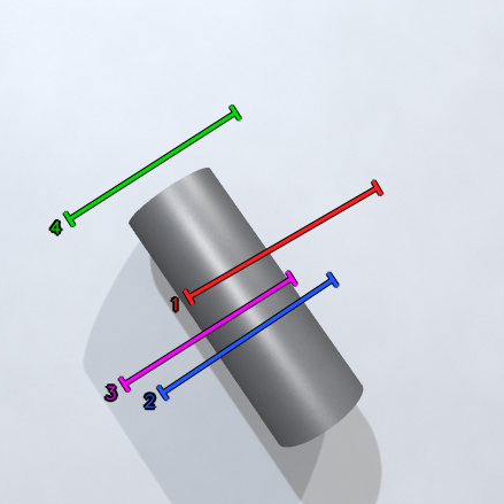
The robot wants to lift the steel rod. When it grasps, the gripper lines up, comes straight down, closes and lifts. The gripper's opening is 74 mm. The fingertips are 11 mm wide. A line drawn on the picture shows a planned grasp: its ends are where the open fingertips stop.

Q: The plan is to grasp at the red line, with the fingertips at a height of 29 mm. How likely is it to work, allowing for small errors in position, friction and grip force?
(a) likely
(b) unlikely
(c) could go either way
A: b
